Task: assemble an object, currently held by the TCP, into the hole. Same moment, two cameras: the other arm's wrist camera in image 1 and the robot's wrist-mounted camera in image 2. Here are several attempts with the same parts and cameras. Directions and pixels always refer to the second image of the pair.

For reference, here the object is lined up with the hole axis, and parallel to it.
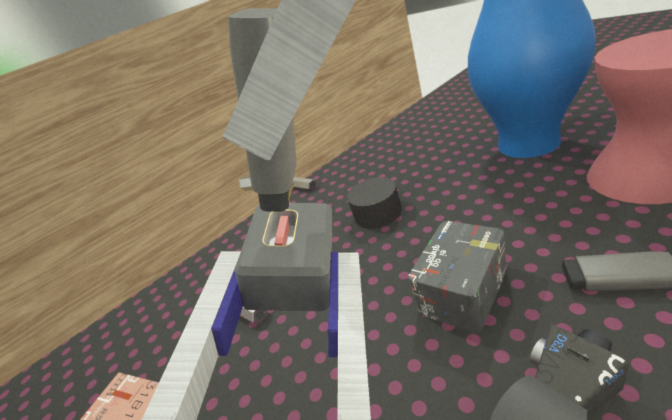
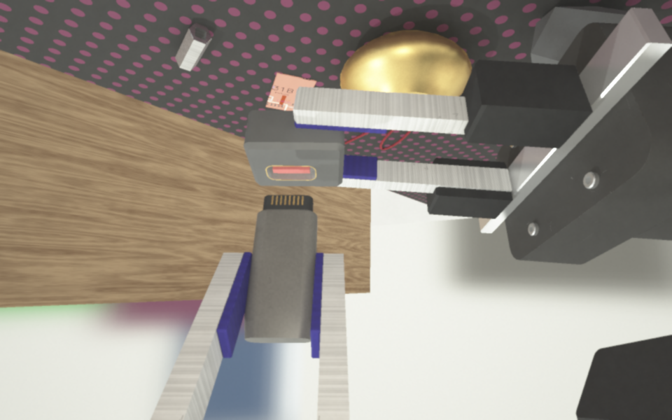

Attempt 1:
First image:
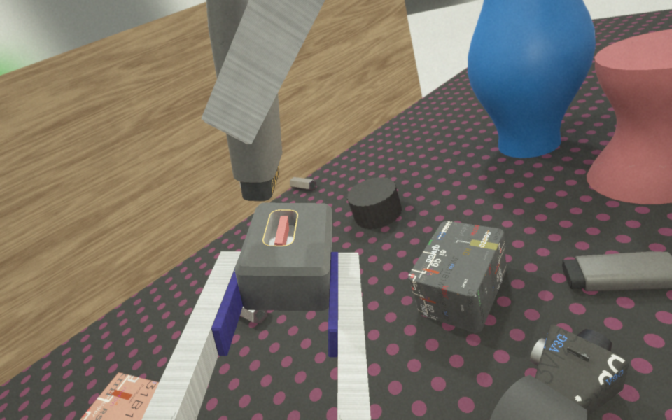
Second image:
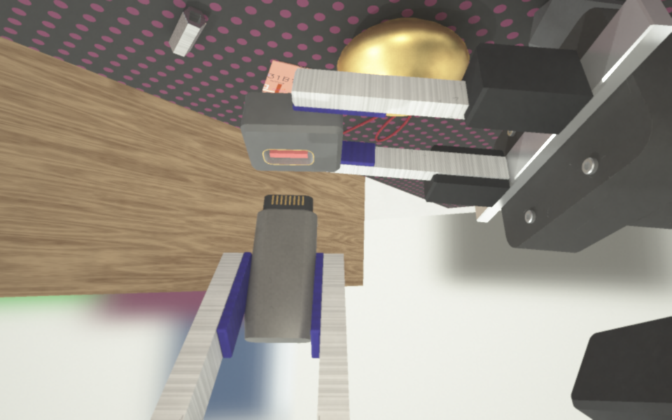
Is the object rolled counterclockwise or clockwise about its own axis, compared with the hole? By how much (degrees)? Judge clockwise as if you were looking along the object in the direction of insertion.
0.8° clockwise

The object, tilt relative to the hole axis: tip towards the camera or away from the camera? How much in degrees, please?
0.9° away

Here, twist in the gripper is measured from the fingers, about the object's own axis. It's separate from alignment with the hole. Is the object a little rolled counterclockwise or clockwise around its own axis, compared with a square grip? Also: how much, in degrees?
2.0° clockwise

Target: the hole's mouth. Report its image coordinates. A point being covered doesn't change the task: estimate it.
(288, 157)

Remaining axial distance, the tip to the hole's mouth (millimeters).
15.6 mm

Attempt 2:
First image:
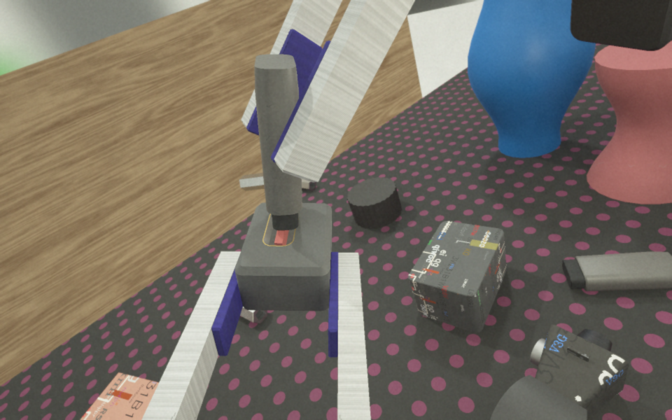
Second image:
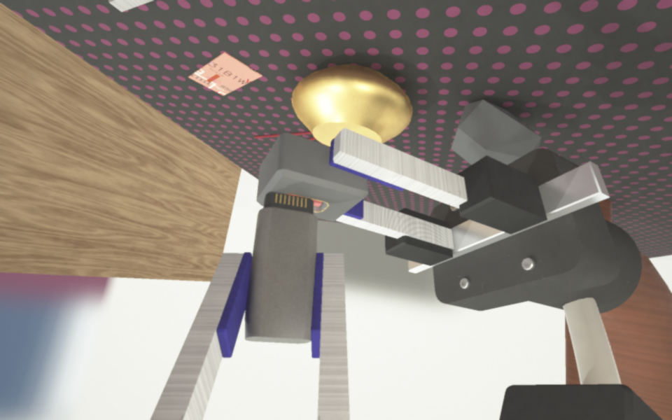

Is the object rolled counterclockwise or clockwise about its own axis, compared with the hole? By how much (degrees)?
9.6° counterclockwise

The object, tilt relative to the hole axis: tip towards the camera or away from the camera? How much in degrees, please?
1.9° away

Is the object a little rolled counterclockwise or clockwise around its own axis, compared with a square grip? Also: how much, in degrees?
18.2° clockwise

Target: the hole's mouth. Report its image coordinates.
(303, 203)

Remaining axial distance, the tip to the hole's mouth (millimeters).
0.4 mm
